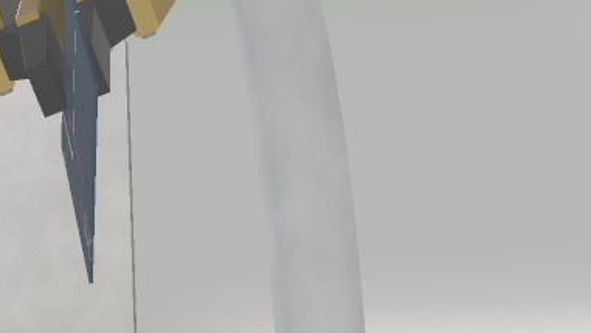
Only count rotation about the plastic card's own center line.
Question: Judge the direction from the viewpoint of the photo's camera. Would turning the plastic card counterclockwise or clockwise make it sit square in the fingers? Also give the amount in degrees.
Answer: counterclockwise, 21.9°
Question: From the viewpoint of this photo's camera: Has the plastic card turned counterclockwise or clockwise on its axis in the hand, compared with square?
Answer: clockwise
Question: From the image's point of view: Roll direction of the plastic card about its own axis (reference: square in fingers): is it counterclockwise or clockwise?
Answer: clockwise
